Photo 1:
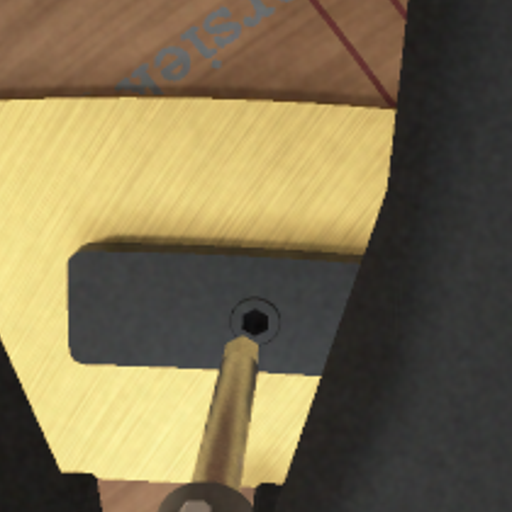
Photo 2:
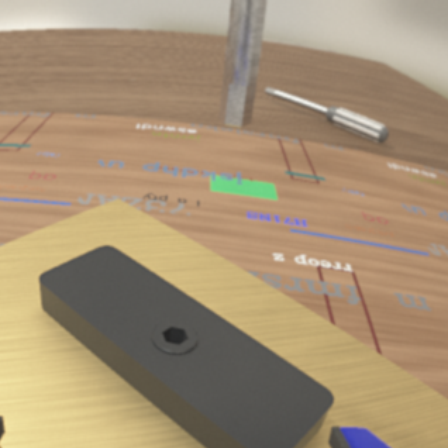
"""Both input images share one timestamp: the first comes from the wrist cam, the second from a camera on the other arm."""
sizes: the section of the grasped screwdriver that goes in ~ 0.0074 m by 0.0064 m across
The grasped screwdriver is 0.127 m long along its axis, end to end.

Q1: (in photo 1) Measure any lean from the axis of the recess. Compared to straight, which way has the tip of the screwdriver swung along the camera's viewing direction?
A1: Toward the camera
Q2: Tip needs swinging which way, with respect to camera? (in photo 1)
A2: Away from the camera.
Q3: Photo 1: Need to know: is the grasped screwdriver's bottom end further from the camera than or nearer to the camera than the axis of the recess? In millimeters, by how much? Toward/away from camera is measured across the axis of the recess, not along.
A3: 11.1 mm nearer
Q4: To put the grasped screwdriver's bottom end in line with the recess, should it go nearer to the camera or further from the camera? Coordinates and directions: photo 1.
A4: further
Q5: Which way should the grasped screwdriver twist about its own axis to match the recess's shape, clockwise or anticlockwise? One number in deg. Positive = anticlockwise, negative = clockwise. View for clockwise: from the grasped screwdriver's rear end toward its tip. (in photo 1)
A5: 0
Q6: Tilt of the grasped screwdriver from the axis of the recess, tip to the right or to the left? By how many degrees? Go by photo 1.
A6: 1 degree left
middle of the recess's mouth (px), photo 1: (255, 322)
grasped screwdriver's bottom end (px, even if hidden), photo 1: (242, 351)
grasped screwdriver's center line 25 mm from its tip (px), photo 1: (232, 399)
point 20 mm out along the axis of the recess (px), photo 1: (250, 345)
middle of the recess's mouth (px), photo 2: (175, 335)
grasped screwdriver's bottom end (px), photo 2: (234, 122)
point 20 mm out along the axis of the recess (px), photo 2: (182, 278)
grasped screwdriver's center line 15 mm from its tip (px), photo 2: (242, 59)
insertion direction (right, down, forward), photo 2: [-0.07, 0.74, 0.66]
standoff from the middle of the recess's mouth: 59.5 mm
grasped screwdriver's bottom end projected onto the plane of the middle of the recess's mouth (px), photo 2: (202, 319)
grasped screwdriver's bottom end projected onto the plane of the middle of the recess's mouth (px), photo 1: (259, 281)
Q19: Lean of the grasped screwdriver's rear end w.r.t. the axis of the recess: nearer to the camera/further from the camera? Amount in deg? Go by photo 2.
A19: 2 degrees nearer
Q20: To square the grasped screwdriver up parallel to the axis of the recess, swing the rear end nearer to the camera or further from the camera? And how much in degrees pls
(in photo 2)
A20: 2 degrees further
